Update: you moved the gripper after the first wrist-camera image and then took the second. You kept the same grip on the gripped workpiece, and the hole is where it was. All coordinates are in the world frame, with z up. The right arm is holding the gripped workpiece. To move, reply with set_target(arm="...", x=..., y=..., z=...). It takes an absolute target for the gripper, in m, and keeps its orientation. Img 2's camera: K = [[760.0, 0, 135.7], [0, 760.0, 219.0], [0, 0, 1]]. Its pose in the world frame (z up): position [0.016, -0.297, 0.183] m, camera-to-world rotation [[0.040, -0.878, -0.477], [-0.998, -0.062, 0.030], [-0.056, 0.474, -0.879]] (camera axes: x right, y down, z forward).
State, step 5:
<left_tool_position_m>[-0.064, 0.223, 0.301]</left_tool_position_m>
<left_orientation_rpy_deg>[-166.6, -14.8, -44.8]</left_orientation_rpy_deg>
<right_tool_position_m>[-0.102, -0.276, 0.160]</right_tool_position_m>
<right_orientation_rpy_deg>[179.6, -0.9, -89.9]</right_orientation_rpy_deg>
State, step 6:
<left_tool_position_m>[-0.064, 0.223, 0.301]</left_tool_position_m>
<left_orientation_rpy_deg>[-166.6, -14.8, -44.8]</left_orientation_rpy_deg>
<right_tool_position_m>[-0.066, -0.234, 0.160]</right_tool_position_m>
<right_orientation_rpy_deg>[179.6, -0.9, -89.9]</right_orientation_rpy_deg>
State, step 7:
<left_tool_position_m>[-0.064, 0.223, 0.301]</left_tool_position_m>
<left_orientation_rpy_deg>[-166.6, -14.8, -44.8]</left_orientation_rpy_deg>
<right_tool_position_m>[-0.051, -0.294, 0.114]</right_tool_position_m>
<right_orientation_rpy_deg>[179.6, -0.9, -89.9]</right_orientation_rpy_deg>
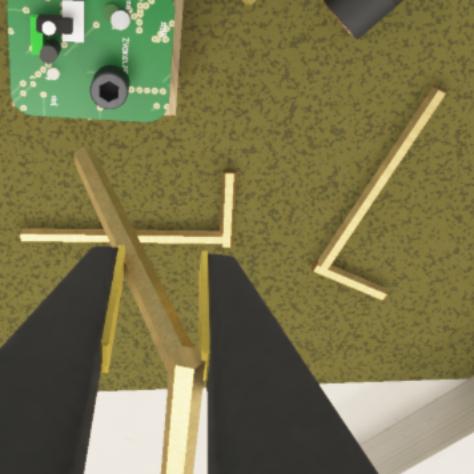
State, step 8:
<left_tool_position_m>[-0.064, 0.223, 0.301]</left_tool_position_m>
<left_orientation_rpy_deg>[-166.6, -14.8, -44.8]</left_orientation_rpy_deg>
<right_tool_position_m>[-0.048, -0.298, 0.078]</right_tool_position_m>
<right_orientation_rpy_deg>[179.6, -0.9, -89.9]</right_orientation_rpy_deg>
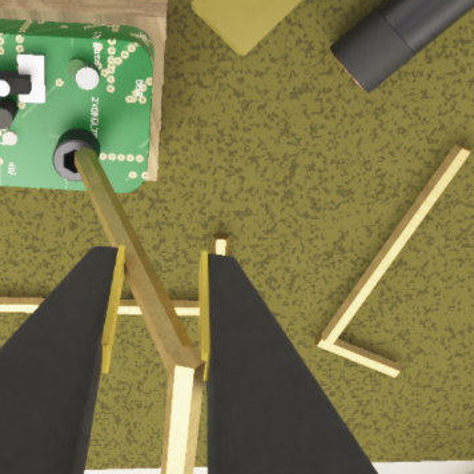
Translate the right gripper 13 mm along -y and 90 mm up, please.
set_target(arm="right", x=-0.048, y=-0.311, z=0.168)
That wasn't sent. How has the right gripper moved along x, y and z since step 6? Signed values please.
[0.018, -0.064, -0.082]
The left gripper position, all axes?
[-0.064, 0.223, 0.301]
